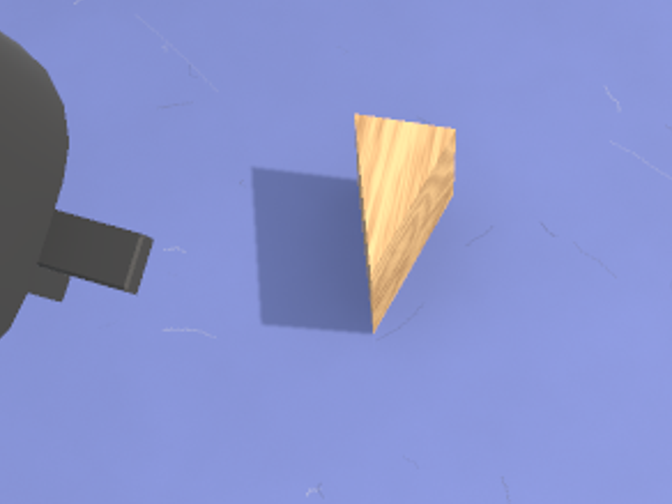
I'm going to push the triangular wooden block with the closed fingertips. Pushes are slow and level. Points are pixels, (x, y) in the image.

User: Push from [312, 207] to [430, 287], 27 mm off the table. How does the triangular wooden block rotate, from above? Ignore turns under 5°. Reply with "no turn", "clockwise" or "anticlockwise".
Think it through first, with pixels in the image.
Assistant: In the image, it goes mostly right.
The center of mass is at [394, 203]. Projected to the push's height, it's at [394, 191].
The push's line passes below the center of mass.
Pushing right, below the center of mass, turns it counterclockwise.
Answer: anticlockwise
